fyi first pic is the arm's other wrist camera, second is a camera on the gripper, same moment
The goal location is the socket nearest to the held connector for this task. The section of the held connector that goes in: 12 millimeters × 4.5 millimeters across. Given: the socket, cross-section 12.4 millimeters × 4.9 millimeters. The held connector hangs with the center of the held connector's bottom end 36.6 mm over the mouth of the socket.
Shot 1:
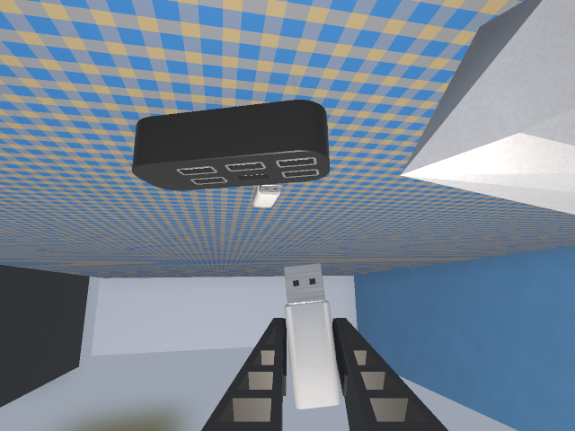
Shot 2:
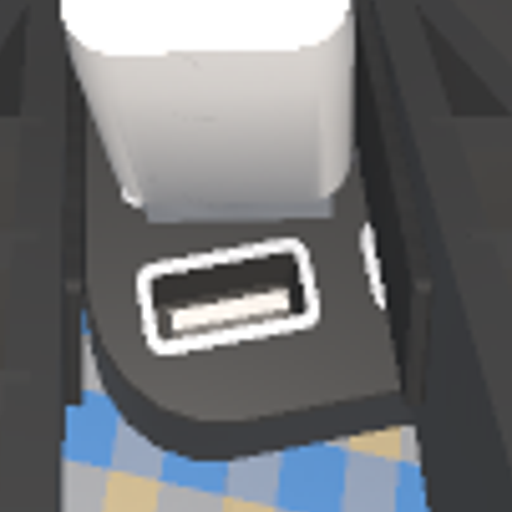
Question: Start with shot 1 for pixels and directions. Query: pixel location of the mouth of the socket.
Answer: (296, 162)

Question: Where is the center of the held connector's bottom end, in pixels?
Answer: (301, 265)

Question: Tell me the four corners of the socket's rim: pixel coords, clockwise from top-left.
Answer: (278, 161), (313, 158), (314, 163), (280, 166)

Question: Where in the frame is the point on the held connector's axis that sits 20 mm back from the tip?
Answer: (309, 328)

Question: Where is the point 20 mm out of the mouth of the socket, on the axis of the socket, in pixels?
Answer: (298, 216)

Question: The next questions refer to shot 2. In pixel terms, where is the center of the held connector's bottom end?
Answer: (238, 184)

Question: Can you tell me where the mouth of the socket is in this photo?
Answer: (228, 295)

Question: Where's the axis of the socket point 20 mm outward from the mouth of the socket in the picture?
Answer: (238, 236)

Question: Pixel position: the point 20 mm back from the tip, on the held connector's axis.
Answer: (223, 96)

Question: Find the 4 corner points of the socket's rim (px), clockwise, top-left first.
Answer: (147, 277), (295, 249), (309, 314), (158, 343)

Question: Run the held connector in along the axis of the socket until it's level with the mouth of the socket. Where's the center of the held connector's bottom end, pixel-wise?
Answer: (218, 302)

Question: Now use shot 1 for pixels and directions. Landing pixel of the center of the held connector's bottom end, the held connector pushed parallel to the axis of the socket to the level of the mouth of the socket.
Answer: (298, 161)

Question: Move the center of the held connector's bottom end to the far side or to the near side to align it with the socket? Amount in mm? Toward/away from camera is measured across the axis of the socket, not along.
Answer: 0.5 mm to the far side

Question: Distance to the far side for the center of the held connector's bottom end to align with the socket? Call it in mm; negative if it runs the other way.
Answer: 0.5

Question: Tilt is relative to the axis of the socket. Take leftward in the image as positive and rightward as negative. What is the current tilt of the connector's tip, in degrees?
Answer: 5°

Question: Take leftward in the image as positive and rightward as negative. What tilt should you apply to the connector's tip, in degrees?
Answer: -5°

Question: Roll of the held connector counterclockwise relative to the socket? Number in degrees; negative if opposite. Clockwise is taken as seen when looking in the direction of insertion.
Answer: -10

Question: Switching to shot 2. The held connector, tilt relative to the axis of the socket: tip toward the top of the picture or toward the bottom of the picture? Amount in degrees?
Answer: 1 degree up
